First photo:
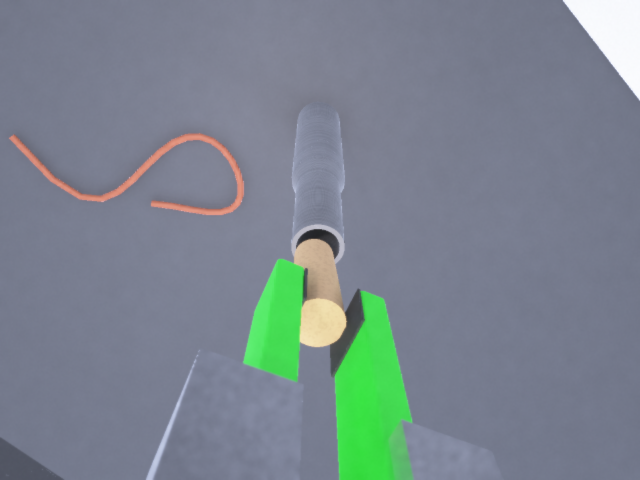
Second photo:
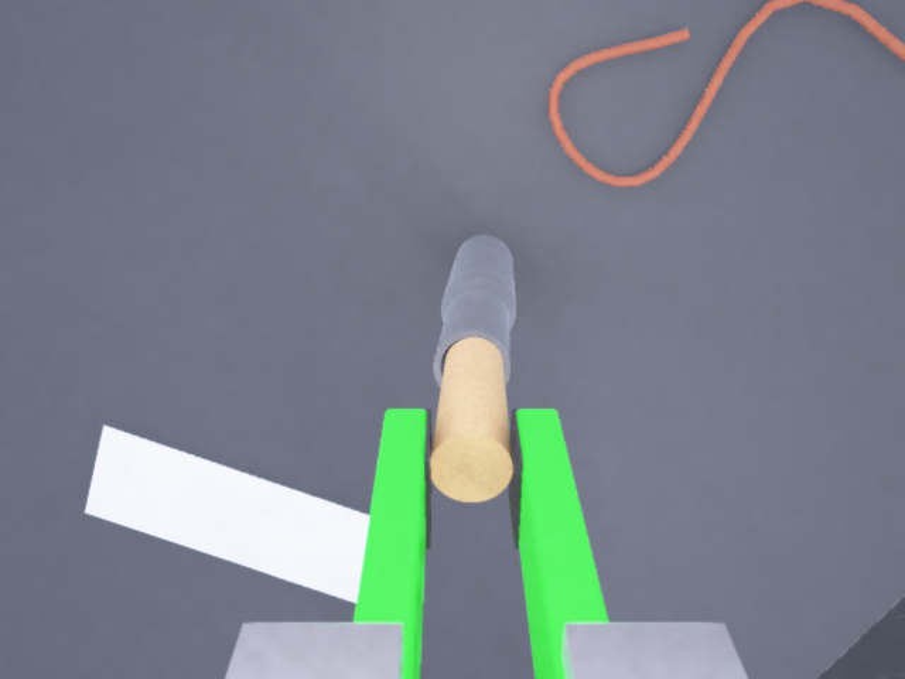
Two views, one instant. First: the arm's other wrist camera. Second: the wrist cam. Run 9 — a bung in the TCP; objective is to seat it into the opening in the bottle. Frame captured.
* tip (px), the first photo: (313, 256)
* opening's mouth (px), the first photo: (317, 247)
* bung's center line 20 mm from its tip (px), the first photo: (315, 286)
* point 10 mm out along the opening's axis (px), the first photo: (317, 265)
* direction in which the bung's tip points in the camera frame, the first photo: [-0.04, -0.41, 0.91]
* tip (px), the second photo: (473, 363)
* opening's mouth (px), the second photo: (471, 367)
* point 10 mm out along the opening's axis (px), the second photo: (470, 383)
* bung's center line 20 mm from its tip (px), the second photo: (472, 410)
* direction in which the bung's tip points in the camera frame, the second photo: [0.04, -0.44, 0.90]
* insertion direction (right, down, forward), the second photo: [0.06, -0.31, 0.95]
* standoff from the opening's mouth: 2.9 mm
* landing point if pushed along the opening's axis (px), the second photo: (474, 359)
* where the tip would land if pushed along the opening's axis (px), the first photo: (313, 251)
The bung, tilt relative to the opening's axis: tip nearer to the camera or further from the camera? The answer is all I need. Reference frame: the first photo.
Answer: further
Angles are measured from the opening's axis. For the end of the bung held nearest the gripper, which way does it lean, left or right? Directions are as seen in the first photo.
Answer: right
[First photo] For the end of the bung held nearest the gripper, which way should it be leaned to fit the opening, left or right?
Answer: left
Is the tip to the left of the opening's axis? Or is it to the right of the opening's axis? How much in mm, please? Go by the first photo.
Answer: 1.3 mm left
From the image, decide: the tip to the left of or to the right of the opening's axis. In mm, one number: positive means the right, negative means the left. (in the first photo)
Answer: -1.3
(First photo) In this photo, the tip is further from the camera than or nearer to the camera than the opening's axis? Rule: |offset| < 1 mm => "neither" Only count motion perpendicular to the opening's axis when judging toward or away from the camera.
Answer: further
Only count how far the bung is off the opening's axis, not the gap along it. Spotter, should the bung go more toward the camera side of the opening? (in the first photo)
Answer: Yes
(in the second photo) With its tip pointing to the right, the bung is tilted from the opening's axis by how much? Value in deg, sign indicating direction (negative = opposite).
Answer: -2
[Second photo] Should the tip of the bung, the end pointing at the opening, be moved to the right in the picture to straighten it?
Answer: Yes
